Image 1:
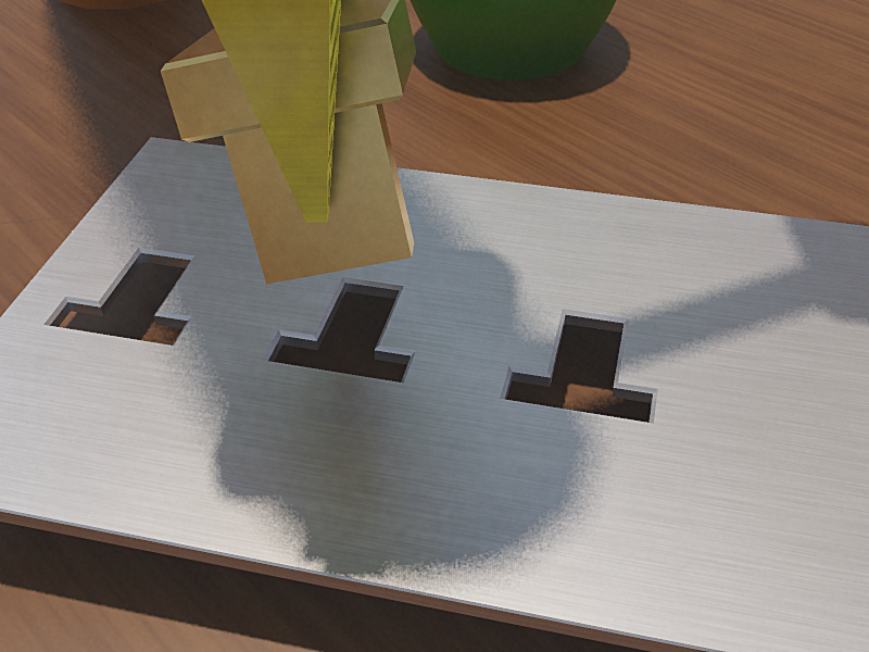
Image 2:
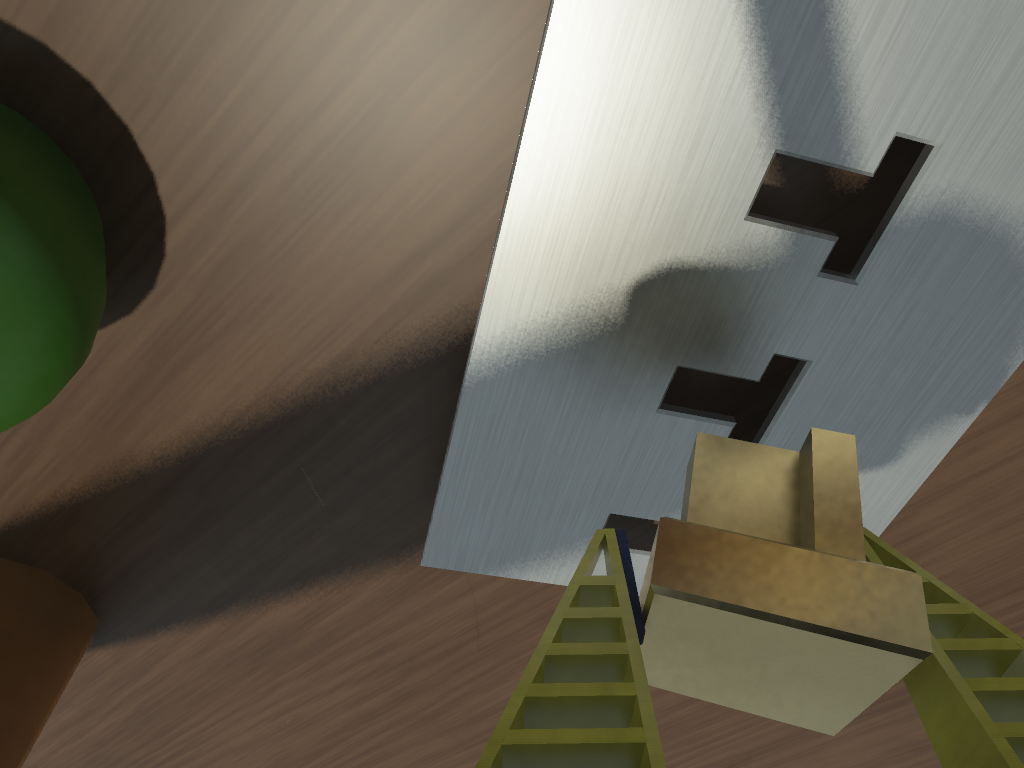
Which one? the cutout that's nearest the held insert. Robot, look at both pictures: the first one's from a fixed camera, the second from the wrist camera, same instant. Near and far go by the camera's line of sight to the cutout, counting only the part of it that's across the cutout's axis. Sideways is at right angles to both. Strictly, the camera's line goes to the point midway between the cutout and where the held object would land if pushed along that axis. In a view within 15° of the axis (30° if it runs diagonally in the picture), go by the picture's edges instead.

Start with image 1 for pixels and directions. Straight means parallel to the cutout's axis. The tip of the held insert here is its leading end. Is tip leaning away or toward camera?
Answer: toward
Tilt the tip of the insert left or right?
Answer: Left
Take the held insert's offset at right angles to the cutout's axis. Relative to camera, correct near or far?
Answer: Far
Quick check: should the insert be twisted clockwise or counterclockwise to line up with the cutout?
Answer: clockwise
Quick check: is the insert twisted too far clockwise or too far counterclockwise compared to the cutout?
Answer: counterclockwise
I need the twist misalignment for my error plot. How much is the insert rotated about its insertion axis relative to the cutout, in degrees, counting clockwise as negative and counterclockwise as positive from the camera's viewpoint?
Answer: 13°
